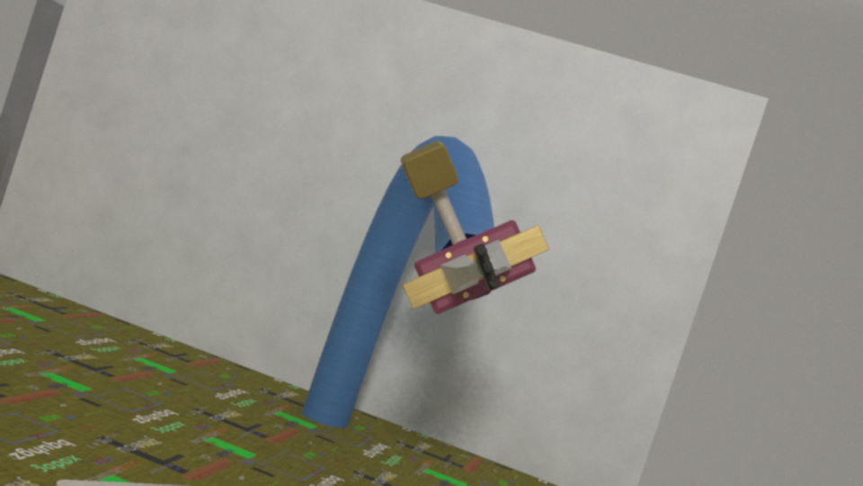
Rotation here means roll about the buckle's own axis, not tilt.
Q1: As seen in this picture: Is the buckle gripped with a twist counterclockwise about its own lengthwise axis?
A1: no
